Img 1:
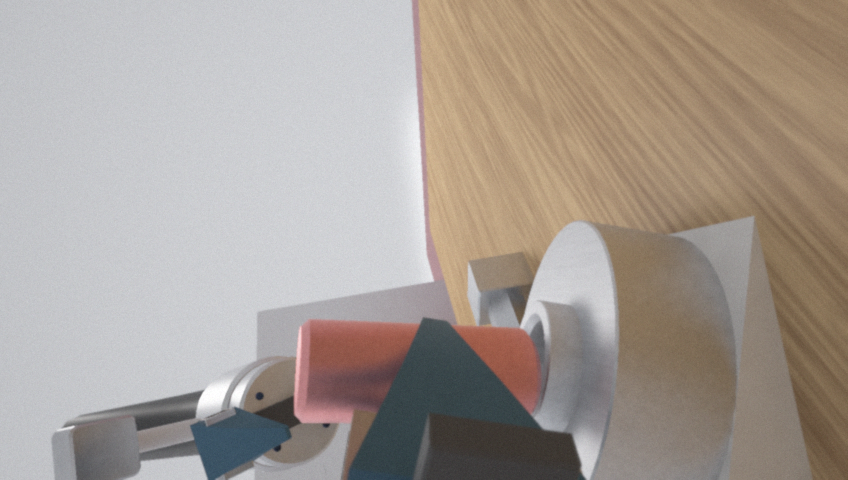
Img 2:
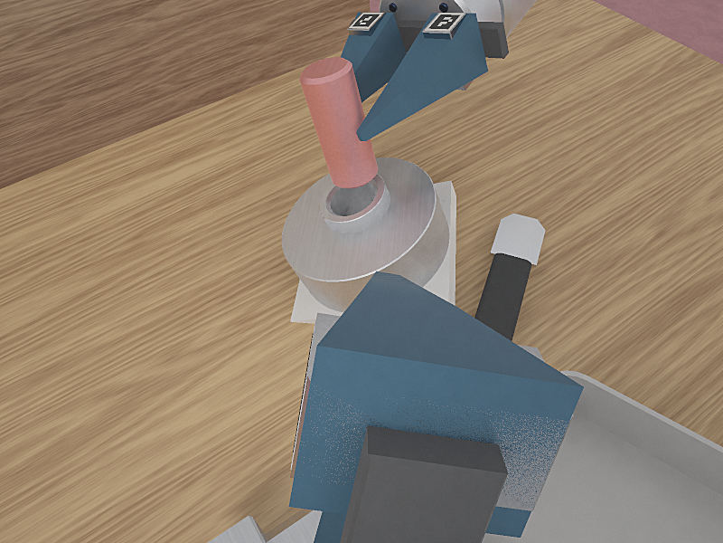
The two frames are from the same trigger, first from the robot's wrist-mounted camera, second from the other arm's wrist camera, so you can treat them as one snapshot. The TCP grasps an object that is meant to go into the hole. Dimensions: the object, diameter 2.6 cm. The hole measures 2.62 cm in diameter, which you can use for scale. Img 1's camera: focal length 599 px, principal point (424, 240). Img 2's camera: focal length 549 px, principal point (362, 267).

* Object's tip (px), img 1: (524, 375)
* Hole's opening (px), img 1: (528, 363)
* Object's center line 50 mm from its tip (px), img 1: (345, 370)
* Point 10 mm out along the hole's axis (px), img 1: (495, 358)
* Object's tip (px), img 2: (355, 176)
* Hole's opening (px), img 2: (351, 195)
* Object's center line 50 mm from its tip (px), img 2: (331, 91)
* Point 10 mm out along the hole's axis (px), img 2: (344, 182)
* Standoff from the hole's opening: 3.6 mm
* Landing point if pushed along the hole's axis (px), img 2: (357, 181)
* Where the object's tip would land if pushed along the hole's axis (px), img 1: (537, 376)
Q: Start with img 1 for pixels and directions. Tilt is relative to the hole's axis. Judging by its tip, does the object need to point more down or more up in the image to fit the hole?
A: down
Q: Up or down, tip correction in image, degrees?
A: Down 7°
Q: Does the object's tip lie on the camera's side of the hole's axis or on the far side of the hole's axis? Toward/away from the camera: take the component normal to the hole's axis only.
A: Camera's side
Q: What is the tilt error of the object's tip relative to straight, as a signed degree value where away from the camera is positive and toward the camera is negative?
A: +8°
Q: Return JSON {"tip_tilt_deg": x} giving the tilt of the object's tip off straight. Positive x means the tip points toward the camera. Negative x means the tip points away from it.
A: {"tip_tilt_deg": -8}
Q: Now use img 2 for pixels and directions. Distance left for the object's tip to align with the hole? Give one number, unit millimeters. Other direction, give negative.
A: 6.7
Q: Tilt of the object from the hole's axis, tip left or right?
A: Left
